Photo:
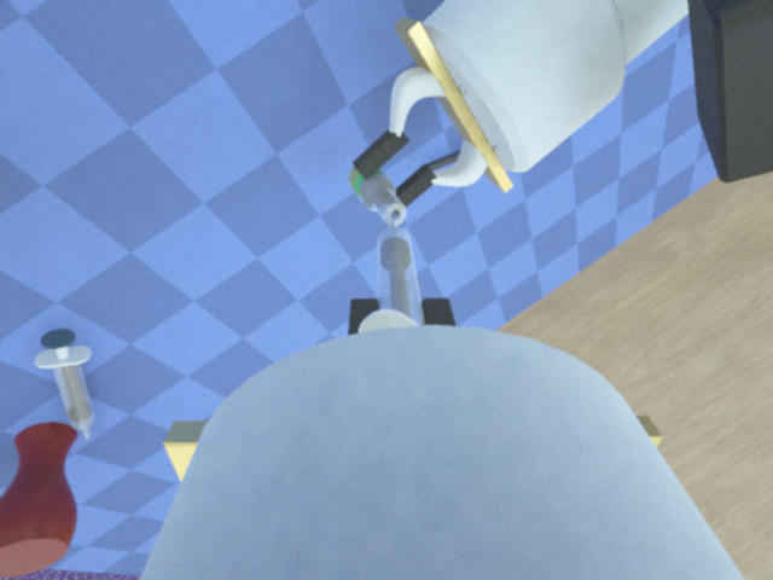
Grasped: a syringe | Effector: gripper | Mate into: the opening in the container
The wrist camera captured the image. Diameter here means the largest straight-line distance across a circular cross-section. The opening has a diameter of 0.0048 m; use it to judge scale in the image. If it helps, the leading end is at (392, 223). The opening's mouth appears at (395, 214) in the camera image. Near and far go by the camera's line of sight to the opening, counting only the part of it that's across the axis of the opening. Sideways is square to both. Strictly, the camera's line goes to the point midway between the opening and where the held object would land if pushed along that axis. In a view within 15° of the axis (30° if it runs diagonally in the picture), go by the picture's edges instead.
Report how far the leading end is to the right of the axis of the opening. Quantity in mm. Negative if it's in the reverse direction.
-3.5

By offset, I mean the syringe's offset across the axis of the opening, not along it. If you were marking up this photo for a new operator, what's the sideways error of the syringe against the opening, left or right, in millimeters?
Left, 3.5 mm

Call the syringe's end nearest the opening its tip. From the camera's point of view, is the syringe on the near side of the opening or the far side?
The far side.

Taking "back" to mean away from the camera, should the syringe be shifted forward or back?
forward

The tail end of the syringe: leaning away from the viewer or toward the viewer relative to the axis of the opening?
Toward

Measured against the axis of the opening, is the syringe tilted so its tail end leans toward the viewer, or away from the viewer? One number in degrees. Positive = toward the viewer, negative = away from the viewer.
13

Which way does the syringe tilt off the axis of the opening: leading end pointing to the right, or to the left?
Right

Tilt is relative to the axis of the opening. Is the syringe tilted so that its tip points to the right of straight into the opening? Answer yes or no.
yes

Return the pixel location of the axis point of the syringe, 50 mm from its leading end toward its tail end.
(397, 282)

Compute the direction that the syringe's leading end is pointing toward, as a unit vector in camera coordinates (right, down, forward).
[-0.02, -0.54, 0.84]

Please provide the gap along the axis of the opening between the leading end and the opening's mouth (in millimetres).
1.9 mm

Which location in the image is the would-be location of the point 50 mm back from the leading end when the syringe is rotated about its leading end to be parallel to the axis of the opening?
(439, 283)

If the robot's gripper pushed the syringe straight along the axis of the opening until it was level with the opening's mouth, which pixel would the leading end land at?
(391, 221)
